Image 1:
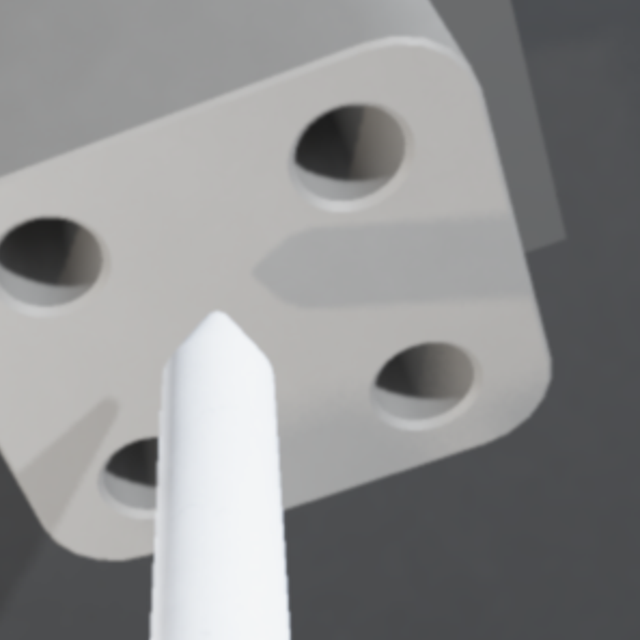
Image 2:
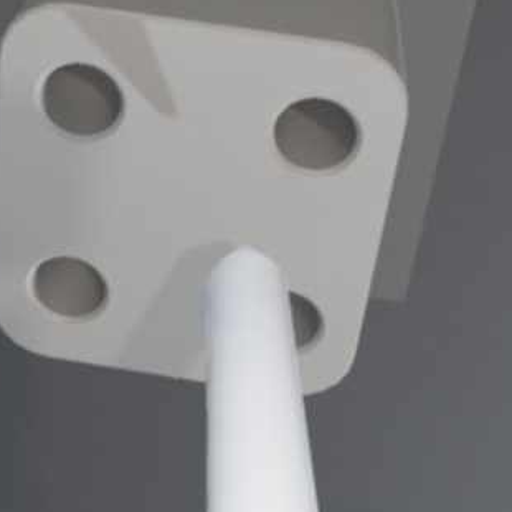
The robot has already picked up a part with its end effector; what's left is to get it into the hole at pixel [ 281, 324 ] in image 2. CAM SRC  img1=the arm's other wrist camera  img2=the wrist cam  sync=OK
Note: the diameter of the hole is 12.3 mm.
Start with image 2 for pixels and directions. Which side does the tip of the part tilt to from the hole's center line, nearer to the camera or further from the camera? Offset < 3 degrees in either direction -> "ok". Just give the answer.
Further
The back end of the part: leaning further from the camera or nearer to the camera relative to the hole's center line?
Nearer
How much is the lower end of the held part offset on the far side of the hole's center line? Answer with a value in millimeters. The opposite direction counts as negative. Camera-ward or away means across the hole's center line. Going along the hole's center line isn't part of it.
-19.9
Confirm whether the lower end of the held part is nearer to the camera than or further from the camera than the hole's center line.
Nearer
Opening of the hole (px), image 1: (351, 158)
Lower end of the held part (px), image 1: (216, 323)
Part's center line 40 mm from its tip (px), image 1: (219, 599)
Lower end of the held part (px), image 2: (243, 252)
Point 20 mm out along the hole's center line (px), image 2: (275, 412)
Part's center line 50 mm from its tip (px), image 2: (260, 487)
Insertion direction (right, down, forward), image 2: [0.12, -0.45, 0.89]
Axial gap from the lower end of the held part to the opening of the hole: 9.3 mm
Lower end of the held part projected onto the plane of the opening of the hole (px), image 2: (248, 217)
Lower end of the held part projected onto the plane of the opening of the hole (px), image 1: (204, 272)
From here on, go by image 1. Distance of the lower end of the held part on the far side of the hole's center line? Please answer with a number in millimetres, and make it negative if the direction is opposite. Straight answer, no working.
8.3
